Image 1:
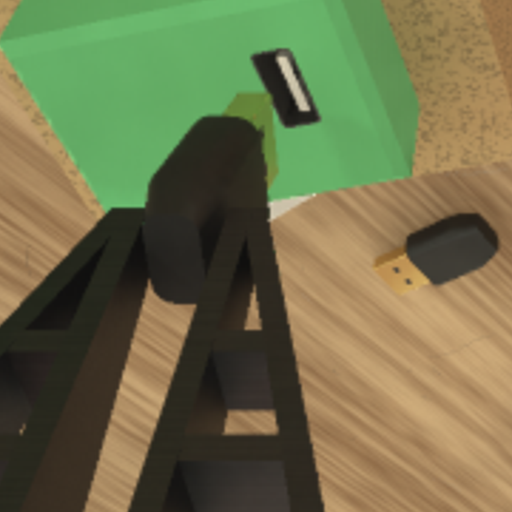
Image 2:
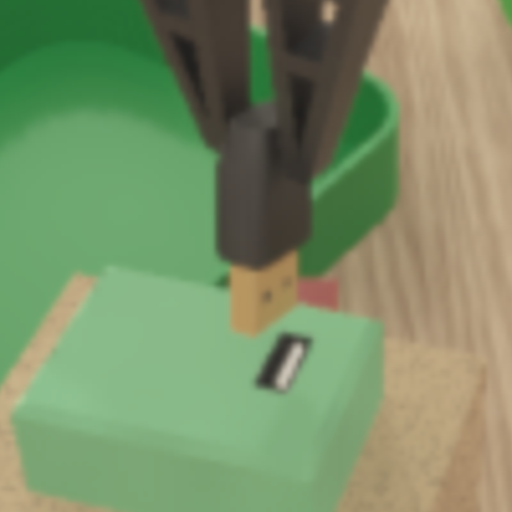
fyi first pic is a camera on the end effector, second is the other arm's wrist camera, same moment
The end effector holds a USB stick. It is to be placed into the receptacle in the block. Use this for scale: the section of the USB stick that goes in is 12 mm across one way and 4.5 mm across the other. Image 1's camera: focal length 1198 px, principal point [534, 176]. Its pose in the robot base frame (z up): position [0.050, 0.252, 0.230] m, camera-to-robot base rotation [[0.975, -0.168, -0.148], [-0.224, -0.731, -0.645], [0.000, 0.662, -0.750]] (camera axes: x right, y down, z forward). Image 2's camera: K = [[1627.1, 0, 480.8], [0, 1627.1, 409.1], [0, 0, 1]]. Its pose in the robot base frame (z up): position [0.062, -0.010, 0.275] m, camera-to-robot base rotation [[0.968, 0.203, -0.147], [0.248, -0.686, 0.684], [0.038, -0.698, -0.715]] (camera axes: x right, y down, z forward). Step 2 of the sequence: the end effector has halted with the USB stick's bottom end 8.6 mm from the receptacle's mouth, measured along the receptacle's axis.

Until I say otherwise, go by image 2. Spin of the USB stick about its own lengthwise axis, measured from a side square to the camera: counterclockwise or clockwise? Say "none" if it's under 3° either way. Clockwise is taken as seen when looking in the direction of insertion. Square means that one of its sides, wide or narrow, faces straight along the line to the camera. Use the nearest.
clockwise
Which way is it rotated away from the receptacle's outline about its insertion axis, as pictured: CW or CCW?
CW
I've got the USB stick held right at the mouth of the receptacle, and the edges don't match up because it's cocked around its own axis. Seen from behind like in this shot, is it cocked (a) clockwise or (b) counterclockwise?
a
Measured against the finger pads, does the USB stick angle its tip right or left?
right
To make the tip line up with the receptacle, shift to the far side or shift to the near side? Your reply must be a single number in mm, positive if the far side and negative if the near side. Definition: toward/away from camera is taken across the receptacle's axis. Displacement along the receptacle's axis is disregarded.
-0.8
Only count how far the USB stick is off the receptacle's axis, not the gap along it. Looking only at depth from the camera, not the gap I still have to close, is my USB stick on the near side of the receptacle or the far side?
It's on the far side.
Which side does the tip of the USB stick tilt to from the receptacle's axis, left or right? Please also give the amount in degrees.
left, 4°
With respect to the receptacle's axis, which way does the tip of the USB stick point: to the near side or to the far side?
near side
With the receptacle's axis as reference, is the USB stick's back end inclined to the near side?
no
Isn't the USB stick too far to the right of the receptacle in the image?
No
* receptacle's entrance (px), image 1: [286, 89]
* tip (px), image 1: [258, 132]
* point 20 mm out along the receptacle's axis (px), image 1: [262, 184]
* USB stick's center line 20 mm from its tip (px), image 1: [211, 204]
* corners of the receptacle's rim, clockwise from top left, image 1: [251, 56], [288, 48], [320, 120], [285, 127]
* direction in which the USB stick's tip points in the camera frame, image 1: [0.08, -0.46, 0.89]
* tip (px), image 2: [263, 319]
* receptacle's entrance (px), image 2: [283, 361]
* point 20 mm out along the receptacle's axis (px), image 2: [277, 264]
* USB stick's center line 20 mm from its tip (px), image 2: [265, 198]
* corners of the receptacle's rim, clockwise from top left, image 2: [281, 331], [312, 338], [286, 393], [253, 386]
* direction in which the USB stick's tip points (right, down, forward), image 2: [-0.08, 0.85, 0.51]
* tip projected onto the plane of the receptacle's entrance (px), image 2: [267, 359]
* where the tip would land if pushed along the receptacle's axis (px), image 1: [269, 93]
